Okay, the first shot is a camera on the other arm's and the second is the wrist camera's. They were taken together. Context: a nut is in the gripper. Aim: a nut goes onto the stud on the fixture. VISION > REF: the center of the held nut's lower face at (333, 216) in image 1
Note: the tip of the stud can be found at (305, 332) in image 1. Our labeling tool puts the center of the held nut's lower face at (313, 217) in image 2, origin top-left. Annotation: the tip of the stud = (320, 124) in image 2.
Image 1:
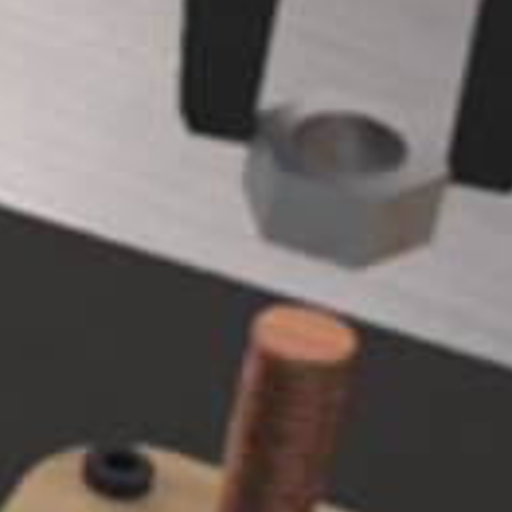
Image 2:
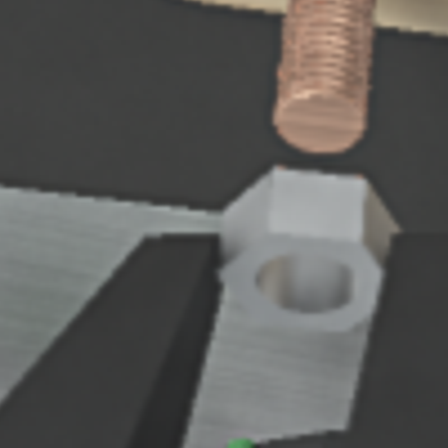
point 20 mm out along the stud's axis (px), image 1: (373, 33)
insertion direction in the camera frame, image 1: [-0.05, 0.85, 0.52]
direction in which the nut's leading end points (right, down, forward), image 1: [-0.03, 0.82, 0.57]
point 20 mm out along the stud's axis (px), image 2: (296, 369)
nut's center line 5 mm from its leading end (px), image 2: (307, 282)
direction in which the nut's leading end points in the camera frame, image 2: [-0.01, -0.82, 0.58]
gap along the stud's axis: 8 mm
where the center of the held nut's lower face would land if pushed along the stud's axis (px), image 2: (321, 123)
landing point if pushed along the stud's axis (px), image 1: (307, 332)

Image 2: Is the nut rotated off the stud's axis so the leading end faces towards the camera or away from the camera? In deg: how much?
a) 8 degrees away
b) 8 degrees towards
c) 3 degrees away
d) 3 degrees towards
d

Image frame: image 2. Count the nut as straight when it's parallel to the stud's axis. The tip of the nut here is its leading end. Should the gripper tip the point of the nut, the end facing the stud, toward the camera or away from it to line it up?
Away from it

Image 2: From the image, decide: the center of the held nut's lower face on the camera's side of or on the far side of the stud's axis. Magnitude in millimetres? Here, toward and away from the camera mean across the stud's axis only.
0 mm

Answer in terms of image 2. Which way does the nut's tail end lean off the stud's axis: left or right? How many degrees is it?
1 degree right

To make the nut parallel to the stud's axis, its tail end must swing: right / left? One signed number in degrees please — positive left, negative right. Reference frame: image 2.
1

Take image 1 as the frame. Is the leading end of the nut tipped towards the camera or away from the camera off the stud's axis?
away

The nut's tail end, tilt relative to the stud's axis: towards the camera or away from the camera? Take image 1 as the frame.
towards
